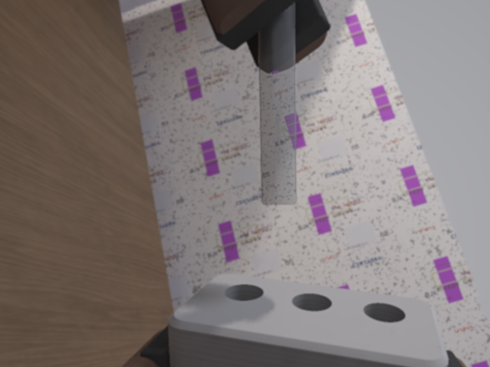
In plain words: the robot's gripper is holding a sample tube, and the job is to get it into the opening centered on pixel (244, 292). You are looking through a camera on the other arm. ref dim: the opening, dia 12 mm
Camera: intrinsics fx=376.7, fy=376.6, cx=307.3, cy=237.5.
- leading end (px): [279, 204]
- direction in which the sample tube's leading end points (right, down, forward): [0.01, 1.00, 0.10]
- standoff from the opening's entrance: 27.5 mm
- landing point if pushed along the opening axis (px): [275, 291]
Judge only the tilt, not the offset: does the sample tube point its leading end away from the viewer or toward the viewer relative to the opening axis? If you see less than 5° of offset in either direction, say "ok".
toward
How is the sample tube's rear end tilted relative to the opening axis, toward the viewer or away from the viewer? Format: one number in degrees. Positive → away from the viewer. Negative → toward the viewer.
11
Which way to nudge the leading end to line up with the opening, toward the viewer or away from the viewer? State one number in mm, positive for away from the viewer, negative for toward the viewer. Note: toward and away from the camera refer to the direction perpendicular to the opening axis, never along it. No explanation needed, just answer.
-0.7
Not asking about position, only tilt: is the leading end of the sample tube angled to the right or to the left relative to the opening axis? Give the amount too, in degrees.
3° right
